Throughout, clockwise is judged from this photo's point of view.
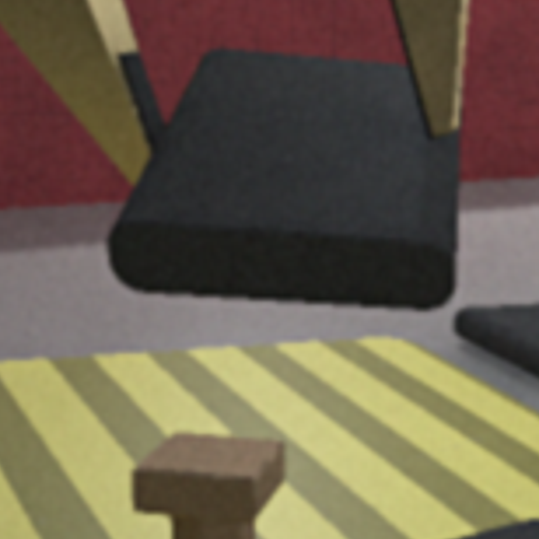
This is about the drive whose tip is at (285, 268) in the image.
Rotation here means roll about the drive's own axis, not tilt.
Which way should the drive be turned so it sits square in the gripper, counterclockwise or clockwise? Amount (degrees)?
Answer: Counterclockwise, 18 deg
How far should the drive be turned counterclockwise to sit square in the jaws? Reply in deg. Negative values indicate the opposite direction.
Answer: 18
